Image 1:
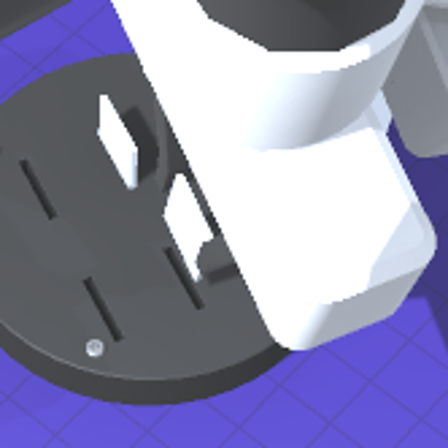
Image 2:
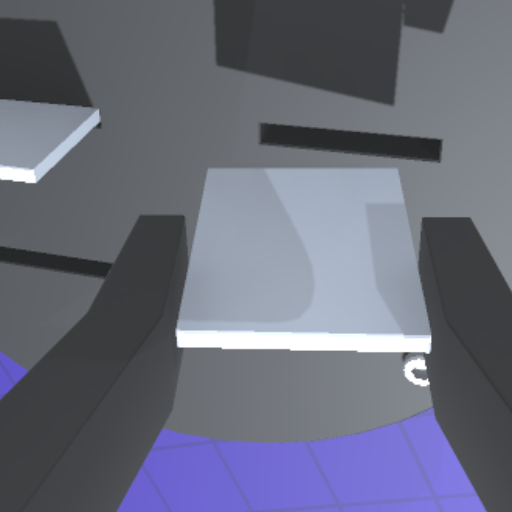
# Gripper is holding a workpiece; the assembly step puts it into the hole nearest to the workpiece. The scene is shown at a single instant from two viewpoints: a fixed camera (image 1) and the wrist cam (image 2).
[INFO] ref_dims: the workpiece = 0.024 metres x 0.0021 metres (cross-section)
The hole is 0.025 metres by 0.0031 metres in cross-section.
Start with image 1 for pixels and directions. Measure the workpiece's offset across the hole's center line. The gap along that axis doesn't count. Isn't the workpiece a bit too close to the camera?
No
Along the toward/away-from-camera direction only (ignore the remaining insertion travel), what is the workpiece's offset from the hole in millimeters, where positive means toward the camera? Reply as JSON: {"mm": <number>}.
{"mm": -3.5}
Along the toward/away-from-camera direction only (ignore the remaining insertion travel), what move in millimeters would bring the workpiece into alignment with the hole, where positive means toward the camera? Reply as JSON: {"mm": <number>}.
{"mm": 3.5}
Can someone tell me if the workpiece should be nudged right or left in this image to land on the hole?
It should be nudged right.
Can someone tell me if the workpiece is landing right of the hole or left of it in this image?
It's landing left of it.
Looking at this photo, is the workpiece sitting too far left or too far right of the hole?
It's sitting too far left.
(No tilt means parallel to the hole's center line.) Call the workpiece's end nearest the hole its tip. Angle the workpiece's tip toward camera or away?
toward
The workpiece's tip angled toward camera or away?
away
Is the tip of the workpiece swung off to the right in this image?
No.
